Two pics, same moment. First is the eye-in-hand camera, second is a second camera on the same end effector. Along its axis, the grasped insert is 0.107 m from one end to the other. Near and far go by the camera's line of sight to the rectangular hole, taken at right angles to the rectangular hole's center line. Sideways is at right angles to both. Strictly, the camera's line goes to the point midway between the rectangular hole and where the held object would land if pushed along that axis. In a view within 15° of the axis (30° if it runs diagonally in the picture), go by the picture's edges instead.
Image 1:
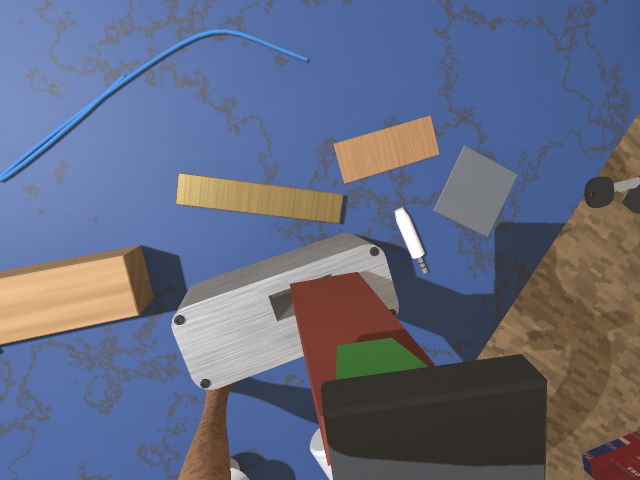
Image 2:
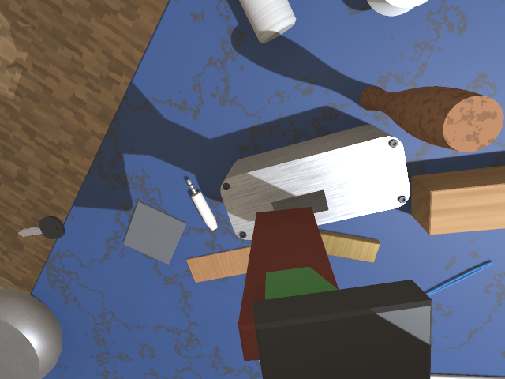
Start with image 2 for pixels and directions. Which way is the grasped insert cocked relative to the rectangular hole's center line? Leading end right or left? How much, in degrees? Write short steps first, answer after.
Leading end at (284, 219)
50 mm back along its center line: (287, 256)
If it were straight, that would be at (284, 262)
The difference has a component of 3.5 px right
At about 1.98 px/mm, that's 3.5 / 1.98 = 1.8 mm
Its back end leans asin(1.8 / 50) = 2° that way, so its leading end points left
Answer: Left, 2°
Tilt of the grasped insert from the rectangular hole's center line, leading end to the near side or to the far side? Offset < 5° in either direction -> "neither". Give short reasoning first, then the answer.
Leading end at (284, 219)
50 mm back along its center line: (287, 256)
If it were straight, that would be at (284, 262)
The difference has a component of 5.2 px to the near side
At about 1.71 px/mm, that's 5.2 / 1.71 = 3.0 mm
Its back end leans asin(3.0 / 50) = 3° that way, so its leading end points to the far side
Answer: neither
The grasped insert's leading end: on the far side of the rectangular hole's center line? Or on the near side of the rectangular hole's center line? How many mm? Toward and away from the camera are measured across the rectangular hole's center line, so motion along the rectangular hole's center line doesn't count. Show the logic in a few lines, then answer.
Image 2: leading end at (284, 219), rectangular hole at (299, 206)
Image 1: leading end at (325, 290), rectangular hole at (304, 297)
Let g be the gap along the axis, d the offset away from image 2's camera, and s the offset to the right in image 2
s ≈ -10.4 mm
In image 2 it looks 7.8 mm out along the axis: 0.39 g + 0.92 d + 0.06 s = 7.8
In image 1 it looks 1.5 mm out along the axis: 0.32 g - 0.9 d - 0.3 s = 1.5
Solving: g = 9.4 mm, d = 5.2 mm
Answer: Far side, 5.2 mm
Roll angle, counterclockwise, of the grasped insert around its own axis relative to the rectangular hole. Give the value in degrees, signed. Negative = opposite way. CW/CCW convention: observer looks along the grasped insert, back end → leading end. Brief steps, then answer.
Across its leading end, its midline runs from (259, 222) to (310, 217)
Matched to the rectangular hole, that would run from (260, 225) to (309, 213)
So it's rolled about 9° clockwise
Answer: -9
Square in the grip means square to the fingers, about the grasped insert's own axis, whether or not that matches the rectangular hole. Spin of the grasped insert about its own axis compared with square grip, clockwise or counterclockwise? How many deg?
0°
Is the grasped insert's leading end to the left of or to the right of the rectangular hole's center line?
Left
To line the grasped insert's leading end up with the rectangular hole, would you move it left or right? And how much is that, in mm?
Right, 10.4 mm
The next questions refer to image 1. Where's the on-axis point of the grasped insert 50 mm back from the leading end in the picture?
(345, 332)
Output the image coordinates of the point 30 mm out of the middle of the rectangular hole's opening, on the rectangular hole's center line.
(313, 316)
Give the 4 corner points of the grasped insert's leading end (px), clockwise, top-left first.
(292, 284), (355, 273), (357, 295), (295, 307)
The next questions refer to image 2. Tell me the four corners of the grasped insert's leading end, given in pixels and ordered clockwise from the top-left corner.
(258, 213), (309, 208), (311, 225), (260, 230)
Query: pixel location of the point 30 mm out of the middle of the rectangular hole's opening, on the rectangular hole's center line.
(302, 226)
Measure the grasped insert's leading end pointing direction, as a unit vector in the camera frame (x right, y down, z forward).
[0.07, -0.28, 0.96]
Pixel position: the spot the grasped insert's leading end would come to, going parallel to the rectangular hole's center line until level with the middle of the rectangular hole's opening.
(284, 213)
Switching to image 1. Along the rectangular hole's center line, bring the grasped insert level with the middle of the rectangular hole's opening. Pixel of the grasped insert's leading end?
(322, 285)
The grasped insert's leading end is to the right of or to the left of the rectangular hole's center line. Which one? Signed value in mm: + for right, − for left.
11.6
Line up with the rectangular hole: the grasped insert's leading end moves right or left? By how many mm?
Left, 11.6 mm
